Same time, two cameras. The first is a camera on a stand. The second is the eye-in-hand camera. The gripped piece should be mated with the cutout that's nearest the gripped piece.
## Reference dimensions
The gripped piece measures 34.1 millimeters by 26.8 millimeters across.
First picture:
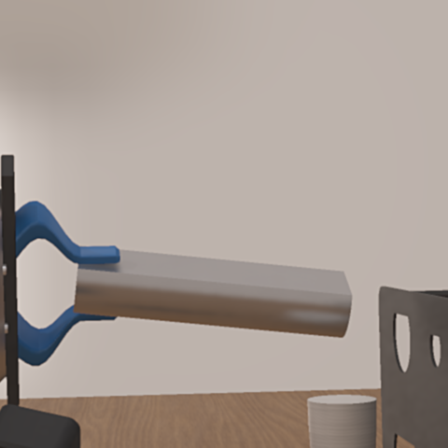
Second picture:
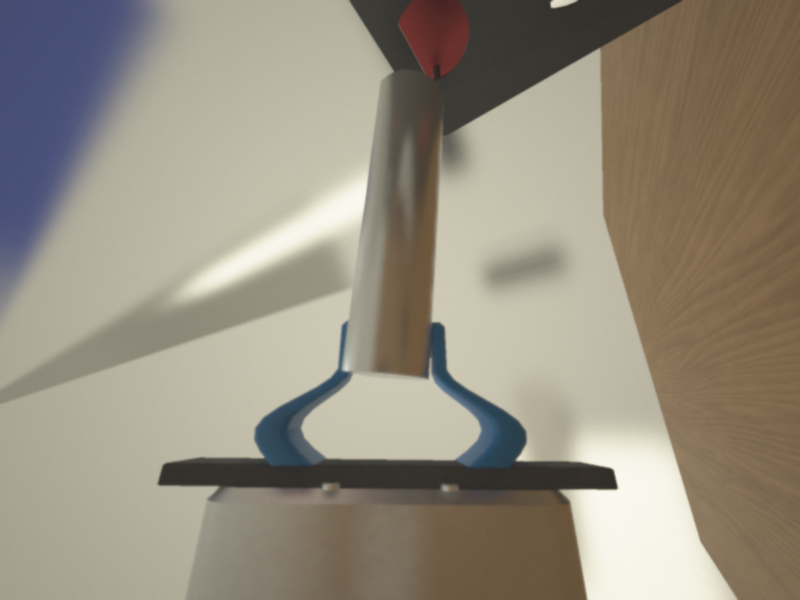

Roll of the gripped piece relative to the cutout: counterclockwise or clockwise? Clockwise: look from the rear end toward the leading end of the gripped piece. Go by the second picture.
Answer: Clockwise
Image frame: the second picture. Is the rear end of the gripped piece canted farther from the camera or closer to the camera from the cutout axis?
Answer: Farther
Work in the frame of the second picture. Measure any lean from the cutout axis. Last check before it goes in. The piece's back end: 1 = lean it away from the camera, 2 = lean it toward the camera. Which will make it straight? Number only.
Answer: 2
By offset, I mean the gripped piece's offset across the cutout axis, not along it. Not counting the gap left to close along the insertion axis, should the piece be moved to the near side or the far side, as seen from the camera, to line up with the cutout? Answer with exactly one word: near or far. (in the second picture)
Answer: near
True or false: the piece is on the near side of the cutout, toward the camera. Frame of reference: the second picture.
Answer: False
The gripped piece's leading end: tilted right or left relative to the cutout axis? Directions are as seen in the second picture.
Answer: Right
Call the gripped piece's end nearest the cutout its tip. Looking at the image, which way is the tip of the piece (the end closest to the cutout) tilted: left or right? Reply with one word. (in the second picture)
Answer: right
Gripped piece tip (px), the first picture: (344, 301)
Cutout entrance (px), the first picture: (401, 335)
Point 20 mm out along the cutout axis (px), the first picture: (359, 337)
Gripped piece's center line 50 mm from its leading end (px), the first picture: (239, 291)
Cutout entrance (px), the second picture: (431, 41)
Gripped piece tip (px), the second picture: (408, 107)
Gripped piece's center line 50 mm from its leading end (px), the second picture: (399, 196)
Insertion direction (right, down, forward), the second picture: [-0.01, -0.94, 0.34]
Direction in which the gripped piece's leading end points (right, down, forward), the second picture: [0.09, -0.96, 0.27]
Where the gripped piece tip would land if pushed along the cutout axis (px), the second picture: (406, 72)
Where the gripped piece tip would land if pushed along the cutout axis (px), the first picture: (398, 300)
